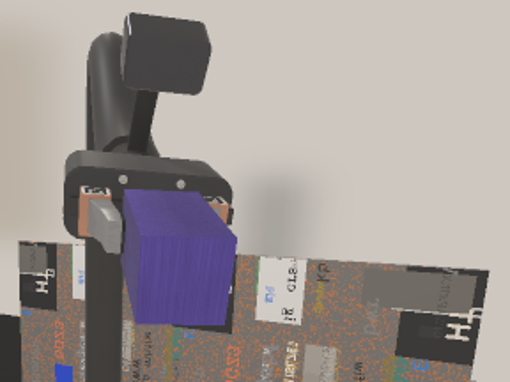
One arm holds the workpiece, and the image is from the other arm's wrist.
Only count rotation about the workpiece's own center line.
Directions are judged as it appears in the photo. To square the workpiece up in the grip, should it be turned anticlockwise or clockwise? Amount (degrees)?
clockwise, 2 degrees
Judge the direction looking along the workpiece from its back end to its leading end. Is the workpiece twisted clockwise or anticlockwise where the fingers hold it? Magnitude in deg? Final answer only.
clockwise, 2 degrees
